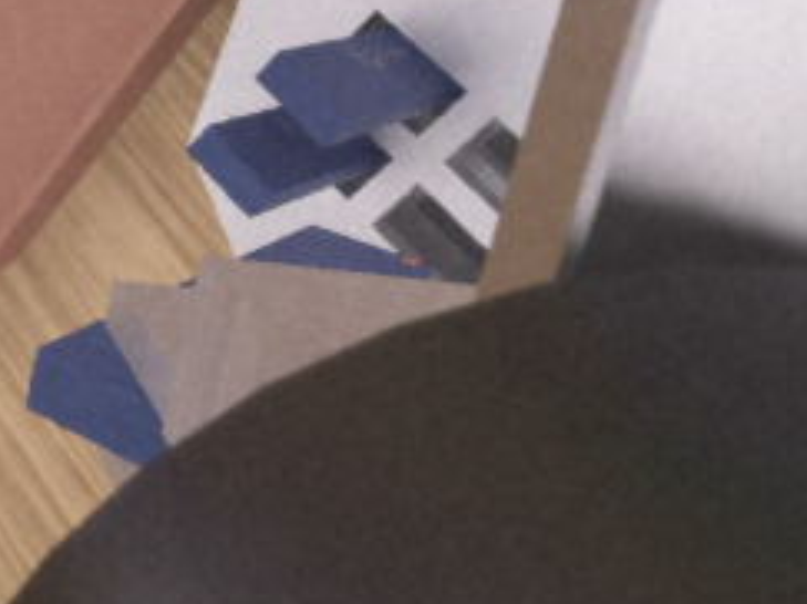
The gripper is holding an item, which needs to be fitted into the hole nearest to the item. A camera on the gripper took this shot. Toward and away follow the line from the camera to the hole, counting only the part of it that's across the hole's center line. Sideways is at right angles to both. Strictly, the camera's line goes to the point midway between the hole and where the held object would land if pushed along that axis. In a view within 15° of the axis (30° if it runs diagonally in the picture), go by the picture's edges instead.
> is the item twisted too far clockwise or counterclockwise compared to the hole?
counterclockwise

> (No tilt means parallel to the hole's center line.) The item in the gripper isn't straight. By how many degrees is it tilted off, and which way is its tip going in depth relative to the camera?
2°, tip away from the camera

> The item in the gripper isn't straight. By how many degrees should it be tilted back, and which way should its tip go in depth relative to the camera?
2°, tip toward the camera

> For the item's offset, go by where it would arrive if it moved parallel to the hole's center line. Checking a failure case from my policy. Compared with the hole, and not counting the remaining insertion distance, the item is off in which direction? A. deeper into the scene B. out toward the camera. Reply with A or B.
B
